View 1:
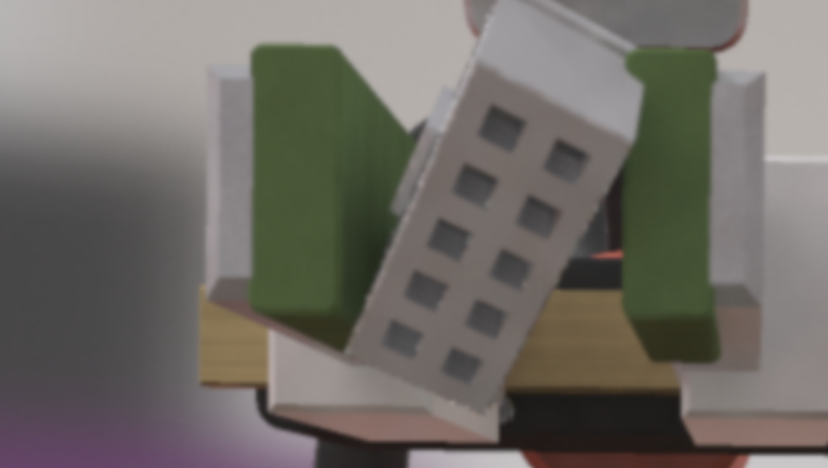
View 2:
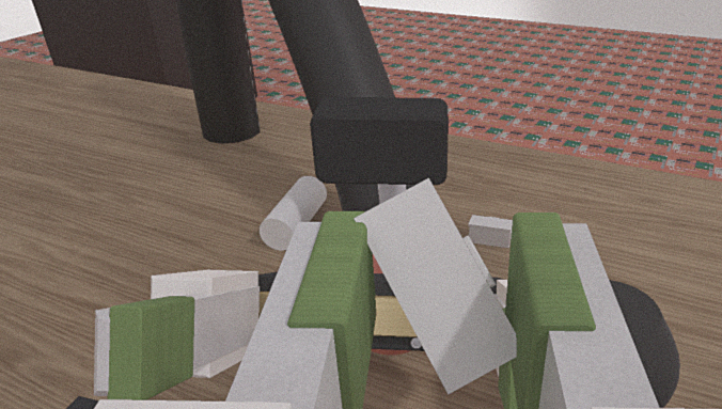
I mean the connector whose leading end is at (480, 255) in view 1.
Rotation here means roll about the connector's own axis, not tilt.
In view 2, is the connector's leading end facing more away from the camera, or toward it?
away
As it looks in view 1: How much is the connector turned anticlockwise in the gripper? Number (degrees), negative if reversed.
-29
